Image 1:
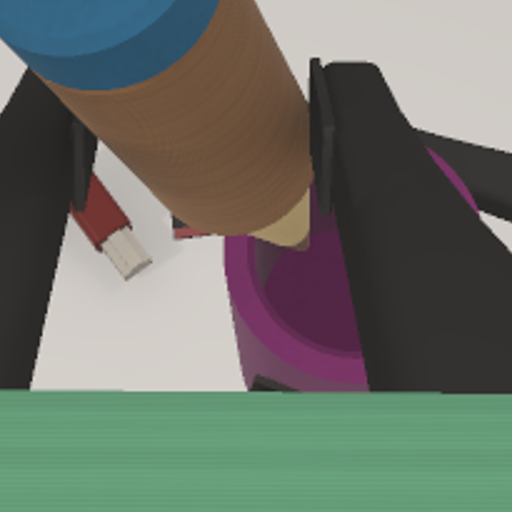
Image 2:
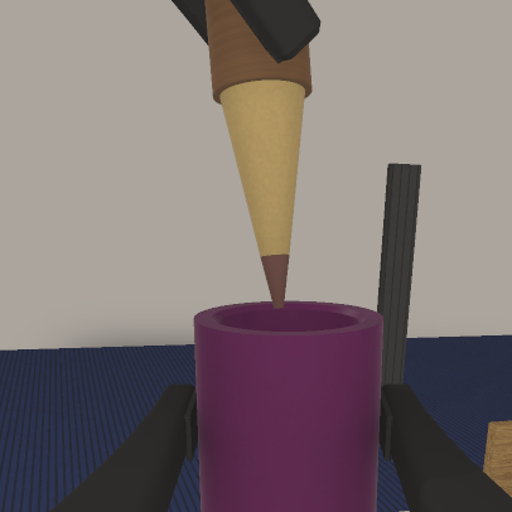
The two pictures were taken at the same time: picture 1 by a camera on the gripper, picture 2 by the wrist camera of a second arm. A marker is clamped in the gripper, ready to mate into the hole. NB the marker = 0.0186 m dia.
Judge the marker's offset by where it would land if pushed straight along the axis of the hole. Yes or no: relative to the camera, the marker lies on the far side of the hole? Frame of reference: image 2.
Yes
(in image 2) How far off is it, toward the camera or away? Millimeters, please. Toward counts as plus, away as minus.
-7 mm
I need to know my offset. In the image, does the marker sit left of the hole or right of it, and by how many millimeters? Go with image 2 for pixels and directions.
Left of it, 2 mm
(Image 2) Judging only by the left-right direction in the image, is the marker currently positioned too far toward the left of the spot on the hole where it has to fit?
Yes
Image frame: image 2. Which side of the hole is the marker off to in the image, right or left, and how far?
Left, 2 mm
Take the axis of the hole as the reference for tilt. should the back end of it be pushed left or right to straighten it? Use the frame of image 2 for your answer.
right
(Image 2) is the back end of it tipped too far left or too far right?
left
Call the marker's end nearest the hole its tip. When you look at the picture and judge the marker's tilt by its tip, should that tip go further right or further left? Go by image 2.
The tip should go further left.
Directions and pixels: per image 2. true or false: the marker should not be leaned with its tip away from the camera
false
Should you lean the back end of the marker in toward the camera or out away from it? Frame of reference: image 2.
toward
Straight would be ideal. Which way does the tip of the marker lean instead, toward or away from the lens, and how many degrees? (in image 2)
Toward the lens, 10°
